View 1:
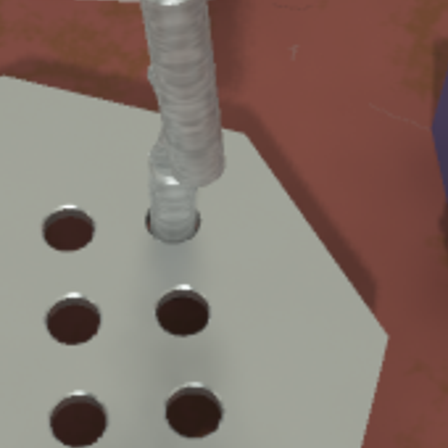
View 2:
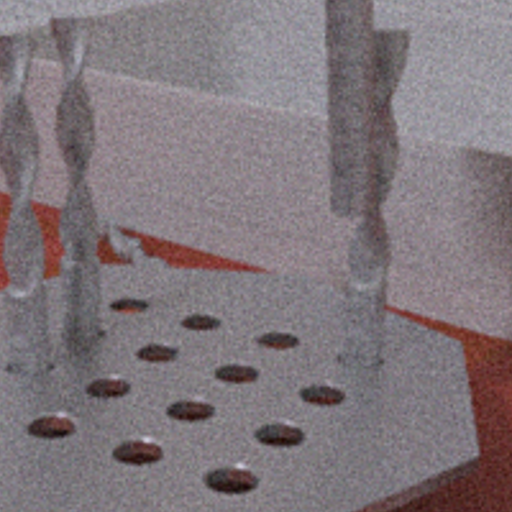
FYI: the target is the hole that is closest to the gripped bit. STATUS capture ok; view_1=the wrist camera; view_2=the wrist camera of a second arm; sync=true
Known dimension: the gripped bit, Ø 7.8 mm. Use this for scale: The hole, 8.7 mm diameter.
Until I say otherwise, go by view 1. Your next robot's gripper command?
Tilt the gripped bit's back end 6° to the right, pivoting on its bottom. Move the gripped bit 2 mm to the left and 3 mm nearer to the camera. Then push it straight in.

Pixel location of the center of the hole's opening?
[182, 310]

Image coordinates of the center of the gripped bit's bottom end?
[198, 168]

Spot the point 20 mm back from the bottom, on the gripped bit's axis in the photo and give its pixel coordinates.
[184, 73]

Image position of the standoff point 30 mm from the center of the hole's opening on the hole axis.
[185, 203]

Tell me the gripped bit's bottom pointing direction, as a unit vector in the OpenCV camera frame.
[0.13, 0.55, 0.82]

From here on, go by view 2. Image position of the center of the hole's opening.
[322, 393]

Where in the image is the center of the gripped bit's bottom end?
[353, 212]

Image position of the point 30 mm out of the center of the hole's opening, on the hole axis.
[333, 237]

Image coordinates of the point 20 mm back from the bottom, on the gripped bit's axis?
[350, 93]

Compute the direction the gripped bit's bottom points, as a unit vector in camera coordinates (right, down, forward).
[0.08, 0.91, 0.41]

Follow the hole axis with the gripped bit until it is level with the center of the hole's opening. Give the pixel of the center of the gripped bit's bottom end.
[340, 389]

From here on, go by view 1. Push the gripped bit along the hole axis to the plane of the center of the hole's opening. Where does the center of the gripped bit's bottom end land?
[193, 293]

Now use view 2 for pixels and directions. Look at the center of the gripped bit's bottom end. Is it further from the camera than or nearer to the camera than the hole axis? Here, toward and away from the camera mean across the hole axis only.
further

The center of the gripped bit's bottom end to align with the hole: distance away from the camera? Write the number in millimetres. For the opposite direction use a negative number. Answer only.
-2

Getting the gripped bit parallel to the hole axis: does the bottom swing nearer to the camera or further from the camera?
further

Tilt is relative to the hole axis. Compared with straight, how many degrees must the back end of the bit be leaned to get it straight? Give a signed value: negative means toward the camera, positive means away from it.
-3°
